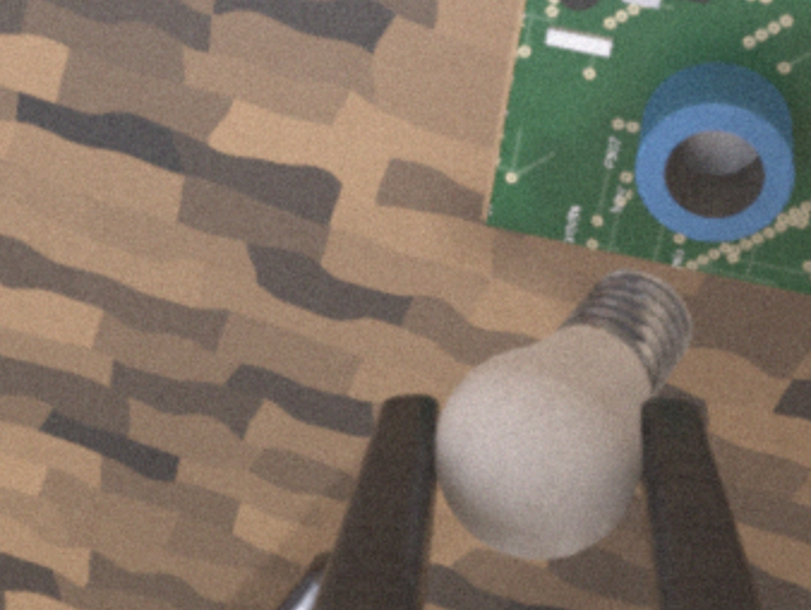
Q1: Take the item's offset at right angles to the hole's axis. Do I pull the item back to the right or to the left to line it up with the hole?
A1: right
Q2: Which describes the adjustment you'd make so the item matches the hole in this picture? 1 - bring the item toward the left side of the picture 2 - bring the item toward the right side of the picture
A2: 2
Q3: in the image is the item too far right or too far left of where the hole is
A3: too far left
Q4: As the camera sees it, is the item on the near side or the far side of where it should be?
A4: the near side
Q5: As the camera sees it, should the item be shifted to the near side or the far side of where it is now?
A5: the far side
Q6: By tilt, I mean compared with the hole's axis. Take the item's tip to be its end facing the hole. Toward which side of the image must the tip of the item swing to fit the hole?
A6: Left
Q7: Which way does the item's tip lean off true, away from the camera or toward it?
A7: Toward
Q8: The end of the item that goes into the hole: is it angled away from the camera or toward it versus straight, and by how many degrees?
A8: Toward the camera, 2.4°
